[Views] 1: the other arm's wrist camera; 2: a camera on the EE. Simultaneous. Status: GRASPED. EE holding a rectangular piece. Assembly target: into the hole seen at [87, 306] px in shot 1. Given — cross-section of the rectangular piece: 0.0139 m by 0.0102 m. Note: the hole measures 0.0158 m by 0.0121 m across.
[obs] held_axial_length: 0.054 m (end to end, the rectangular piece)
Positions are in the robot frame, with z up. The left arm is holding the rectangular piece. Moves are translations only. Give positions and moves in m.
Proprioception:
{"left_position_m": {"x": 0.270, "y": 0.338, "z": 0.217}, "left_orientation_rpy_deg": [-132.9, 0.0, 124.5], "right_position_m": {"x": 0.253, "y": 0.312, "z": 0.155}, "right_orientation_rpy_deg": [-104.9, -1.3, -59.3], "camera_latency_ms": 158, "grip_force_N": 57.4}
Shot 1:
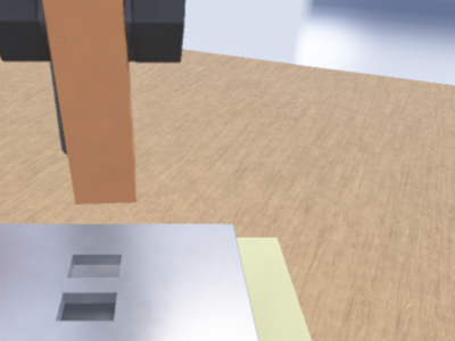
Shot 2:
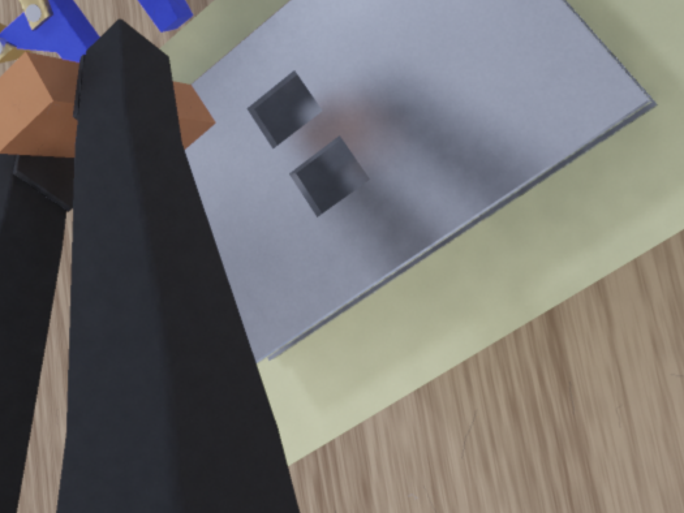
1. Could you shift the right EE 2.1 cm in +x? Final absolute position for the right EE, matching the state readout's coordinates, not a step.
{"x": 0.274, "y": 0.312, "z": 0.155}
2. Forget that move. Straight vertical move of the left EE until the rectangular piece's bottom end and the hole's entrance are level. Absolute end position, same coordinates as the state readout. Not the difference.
{"x": 0.270, "y": 0.338, "z": 0.180}
